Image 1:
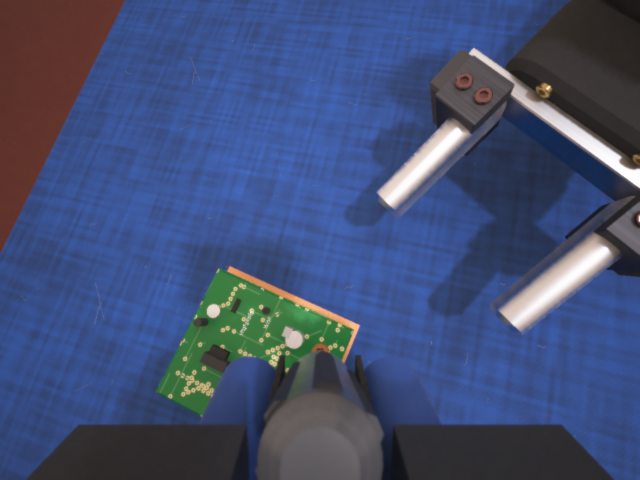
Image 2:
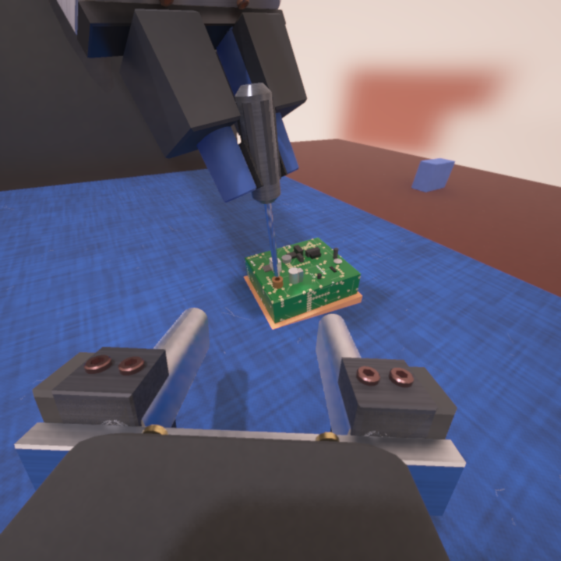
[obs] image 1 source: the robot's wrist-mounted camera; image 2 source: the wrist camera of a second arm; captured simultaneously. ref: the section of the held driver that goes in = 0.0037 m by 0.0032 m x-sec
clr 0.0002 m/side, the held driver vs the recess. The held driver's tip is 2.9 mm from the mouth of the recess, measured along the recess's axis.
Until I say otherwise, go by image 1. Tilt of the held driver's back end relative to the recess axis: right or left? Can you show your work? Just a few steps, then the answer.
Leading end at [320, 354]
50 mm back along its center line: [320, 380]
If it were straight, that would be at [310, 377]
The difference has a component of 9.2 px right
At about 4.02 px/mm, that's 9.2 / 4.02 = 2.3 mm
Its back end leans asin(2.3 / 50) = 3° that way, so its leading end points left
So: Right
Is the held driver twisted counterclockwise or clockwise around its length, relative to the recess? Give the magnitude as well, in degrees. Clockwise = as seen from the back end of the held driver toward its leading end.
Counterclockwise, 8 degrees
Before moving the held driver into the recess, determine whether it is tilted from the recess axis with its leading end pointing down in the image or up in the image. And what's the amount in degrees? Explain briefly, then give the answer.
Leading end at [320, 354]
50 mm back along its center line: [320, 380]
If it were straight, that would be at [310, 377]
The difference has a component of 3.6 px down in the image
At about 4.31 px/mm, that's 3.6 / 4.31 = 0.8 mm
Its back end leans asin(0.8 / 50) = 1° that way, so its leading end points up in the image
So: Up, 1 degree
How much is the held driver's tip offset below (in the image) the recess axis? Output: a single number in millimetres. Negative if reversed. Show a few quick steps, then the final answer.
Leading end at [320, 354], recess at [320, 353]
Gap along the axis ≈ 2.9 mm
Pushed straight in, it lands at [320, 353]
Its miss has a component of 0.1 px down in the image
Scale that way ≈ 2.59 px/mm
Offset = 0.1 / 2.59 = 0.0 mm
So: 0.0
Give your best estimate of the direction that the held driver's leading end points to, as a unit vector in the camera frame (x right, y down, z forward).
[0.00, 0.21, 0.98]
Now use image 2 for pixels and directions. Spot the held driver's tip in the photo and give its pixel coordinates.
[277, 275]
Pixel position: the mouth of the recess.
[277, 279]
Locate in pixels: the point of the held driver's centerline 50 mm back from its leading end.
[267, 200]
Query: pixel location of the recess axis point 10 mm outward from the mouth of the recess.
[276, 266]
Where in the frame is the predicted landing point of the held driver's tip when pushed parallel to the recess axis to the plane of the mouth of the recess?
[277, 279]
